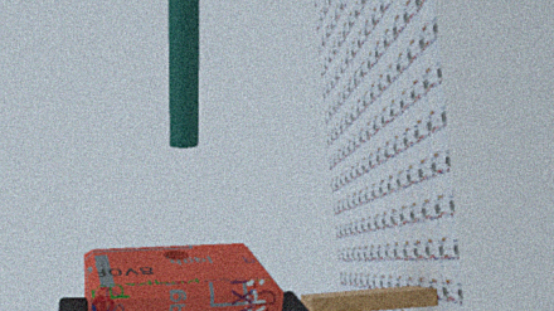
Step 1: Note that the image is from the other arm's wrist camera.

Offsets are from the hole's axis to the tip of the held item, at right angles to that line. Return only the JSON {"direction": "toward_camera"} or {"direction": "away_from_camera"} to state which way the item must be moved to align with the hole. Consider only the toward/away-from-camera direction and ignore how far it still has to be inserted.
{"direction": "away_from_camera"}
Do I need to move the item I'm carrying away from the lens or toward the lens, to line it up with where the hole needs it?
I need to move it away from the lens.
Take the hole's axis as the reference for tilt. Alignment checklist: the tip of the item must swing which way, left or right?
left
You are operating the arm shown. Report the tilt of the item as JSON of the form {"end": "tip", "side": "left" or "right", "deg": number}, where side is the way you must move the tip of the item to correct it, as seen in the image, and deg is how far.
{"end": "tip", "side": "left", "deg": 2}
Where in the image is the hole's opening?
(176, 255)
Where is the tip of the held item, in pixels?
(183, 145)
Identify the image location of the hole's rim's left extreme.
(163, 254)
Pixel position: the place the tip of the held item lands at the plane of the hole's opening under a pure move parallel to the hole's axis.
(178, 270)
